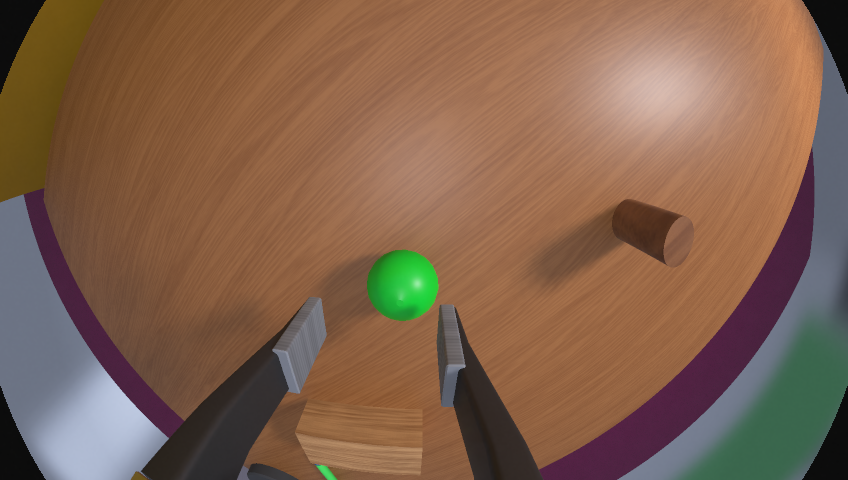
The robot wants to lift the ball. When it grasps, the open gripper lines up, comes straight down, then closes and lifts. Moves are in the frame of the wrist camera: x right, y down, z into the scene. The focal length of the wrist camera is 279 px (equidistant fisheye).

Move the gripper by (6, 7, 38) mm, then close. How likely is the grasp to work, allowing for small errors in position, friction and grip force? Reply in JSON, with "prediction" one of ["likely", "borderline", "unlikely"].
{"prediction": "borderline"}
